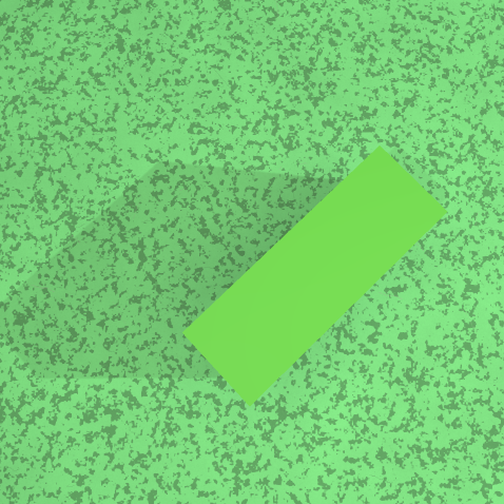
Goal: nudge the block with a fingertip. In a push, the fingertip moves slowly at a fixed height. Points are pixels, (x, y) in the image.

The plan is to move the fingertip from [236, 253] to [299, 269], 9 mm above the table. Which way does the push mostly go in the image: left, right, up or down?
right

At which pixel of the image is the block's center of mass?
[313, 274]

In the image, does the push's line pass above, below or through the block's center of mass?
Through it

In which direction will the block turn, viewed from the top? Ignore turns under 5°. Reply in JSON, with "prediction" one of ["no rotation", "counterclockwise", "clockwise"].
{"prediction": "no rotation"}
